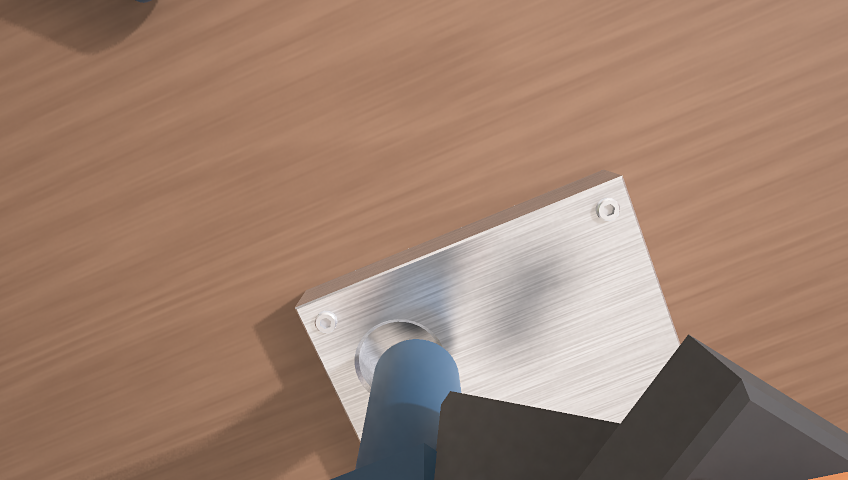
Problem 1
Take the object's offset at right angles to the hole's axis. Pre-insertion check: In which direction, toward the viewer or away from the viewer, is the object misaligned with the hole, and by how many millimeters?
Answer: Toward the viewer, 1 mm

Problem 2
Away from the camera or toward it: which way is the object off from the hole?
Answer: toward

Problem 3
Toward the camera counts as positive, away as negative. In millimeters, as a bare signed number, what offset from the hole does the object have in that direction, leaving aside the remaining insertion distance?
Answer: 1

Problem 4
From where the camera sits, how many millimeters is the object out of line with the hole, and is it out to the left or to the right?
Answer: 4 mm, to the right

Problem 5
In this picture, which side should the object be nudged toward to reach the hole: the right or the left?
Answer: It should be nudged toward the left.
